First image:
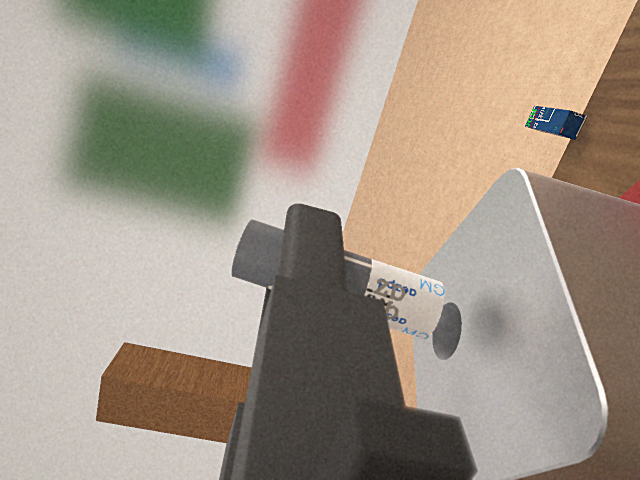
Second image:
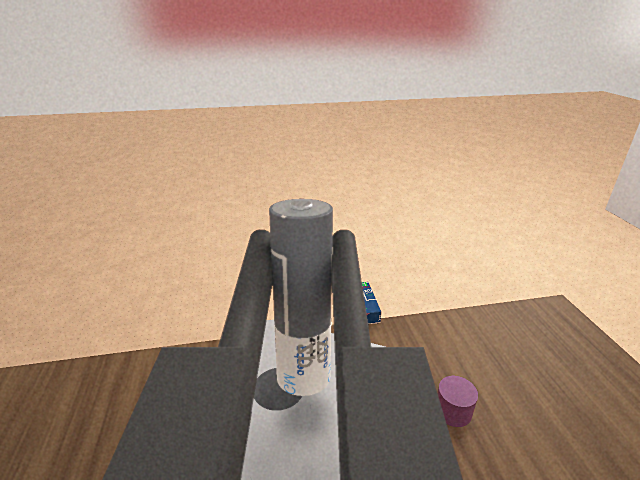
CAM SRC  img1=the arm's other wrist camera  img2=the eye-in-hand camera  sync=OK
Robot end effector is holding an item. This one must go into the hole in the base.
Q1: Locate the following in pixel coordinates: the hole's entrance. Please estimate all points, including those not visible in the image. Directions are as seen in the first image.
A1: (446, 330)
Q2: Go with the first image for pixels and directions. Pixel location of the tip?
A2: (431, 310)
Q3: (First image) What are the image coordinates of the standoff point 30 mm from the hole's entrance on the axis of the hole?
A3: (371, 313)
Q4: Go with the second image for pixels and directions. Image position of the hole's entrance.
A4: (278, 387)
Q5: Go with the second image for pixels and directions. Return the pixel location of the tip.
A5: (303, 376)
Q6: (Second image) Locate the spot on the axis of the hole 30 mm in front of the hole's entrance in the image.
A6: (274, 334)
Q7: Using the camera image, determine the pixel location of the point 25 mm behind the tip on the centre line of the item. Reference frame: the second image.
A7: (302, 323)
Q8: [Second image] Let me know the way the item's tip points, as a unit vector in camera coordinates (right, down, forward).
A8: [0.00, 0.92, 0.38]
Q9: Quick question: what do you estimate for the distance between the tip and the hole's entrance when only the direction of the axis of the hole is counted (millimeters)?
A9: 11.9
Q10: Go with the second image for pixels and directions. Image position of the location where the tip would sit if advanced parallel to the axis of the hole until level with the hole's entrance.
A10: (304, 397)
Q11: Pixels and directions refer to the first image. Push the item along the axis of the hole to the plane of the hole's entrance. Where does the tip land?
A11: (462, 317)
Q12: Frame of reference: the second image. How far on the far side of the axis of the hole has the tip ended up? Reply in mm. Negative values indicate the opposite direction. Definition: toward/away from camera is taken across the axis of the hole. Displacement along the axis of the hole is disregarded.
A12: -5.6
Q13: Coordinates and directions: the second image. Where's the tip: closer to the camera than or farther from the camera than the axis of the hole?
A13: closer
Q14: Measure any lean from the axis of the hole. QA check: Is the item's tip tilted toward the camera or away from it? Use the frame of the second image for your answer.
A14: The tip is tilted 8° toward the camera.
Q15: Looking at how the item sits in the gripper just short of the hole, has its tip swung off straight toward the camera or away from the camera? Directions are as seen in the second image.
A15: Its tip has swung 8° toward the camera.
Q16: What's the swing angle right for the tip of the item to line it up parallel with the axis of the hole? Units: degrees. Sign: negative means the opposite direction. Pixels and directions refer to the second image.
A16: 1
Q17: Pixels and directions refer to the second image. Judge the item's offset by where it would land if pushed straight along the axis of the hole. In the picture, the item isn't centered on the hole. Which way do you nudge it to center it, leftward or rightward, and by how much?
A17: Leftward, 10.3 mm
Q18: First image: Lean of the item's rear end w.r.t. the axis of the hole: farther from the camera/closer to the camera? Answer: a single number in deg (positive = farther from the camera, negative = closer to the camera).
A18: 7
